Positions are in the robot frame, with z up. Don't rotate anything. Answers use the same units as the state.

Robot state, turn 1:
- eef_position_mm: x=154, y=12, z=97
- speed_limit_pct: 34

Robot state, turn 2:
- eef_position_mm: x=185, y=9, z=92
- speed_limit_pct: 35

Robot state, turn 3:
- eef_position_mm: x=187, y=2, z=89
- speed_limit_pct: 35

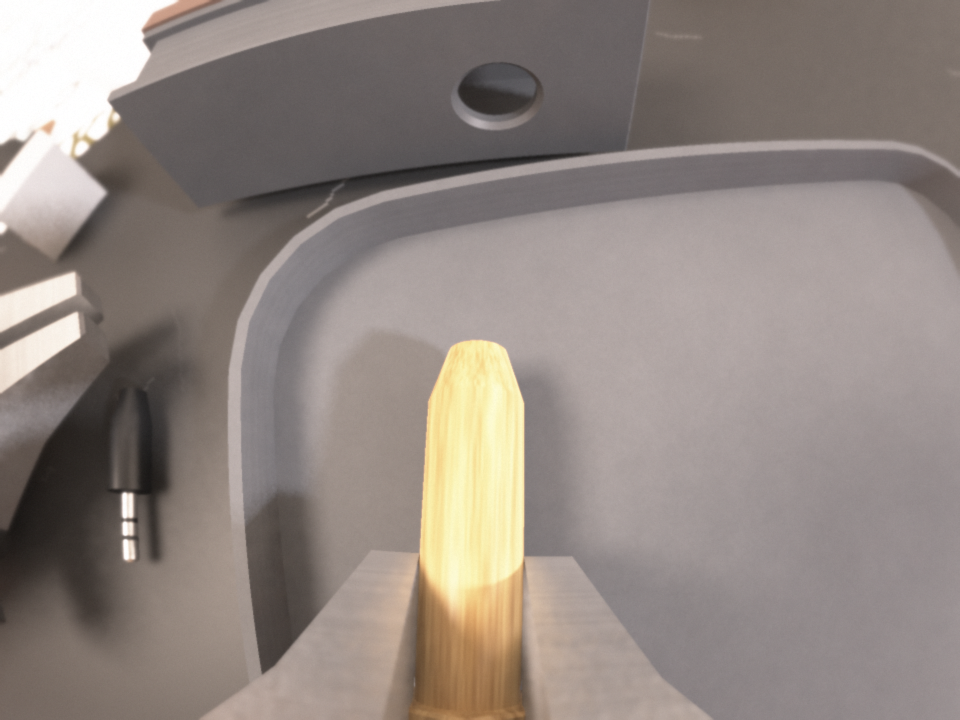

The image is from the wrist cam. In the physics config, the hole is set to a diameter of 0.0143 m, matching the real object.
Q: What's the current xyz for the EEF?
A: x=187, y=2, z=89

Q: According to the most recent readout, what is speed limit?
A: 35%

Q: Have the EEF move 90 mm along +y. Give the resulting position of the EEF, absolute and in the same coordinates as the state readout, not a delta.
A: x=187, y=92, z=89

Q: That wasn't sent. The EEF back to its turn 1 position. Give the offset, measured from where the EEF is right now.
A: x=-33, y=10, z=8
